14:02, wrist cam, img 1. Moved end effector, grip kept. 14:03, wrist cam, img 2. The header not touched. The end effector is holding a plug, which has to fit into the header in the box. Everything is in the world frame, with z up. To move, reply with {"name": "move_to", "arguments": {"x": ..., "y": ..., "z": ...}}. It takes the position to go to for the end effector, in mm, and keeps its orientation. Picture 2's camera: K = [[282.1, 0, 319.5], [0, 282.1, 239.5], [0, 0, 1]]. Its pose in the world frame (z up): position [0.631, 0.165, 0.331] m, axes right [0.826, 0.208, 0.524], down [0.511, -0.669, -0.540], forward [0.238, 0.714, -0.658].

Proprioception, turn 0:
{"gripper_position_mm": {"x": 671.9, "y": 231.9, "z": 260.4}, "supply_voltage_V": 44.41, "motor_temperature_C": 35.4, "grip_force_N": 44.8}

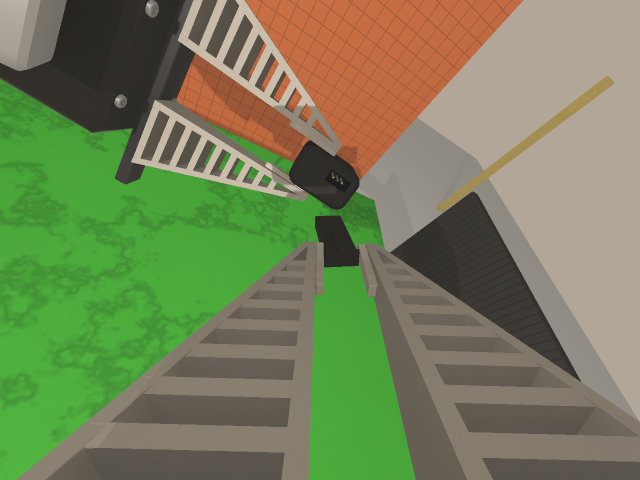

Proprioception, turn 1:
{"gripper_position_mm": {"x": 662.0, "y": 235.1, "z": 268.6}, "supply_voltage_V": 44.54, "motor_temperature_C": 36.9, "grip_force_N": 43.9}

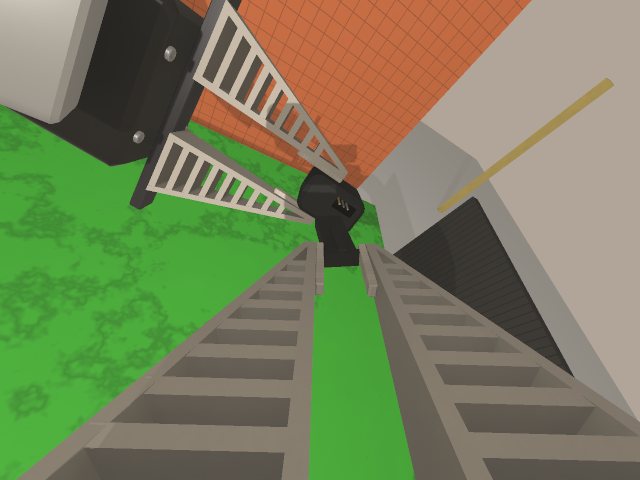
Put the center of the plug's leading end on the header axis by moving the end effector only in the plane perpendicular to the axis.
{"name": "move_to", "arguments": {"x": 669.3, "y": 236.6, "z": 272.4}}
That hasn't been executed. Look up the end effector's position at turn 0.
{"x": 671.9, "y": 231.9, "z": 260.4}
